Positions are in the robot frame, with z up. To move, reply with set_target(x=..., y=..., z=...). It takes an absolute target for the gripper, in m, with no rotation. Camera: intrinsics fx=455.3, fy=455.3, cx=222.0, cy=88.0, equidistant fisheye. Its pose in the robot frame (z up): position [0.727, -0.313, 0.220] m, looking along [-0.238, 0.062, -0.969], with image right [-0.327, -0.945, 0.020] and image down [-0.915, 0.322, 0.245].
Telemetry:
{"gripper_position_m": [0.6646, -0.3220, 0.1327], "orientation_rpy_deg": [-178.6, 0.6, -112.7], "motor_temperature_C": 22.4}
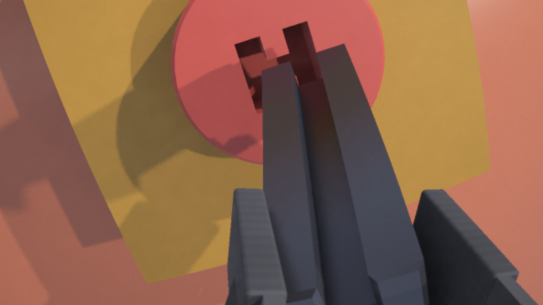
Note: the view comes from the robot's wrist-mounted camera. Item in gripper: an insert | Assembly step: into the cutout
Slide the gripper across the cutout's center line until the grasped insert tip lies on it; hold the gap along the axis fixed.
set_target(x=0.6710, y=-0.3150, z=0.1327)
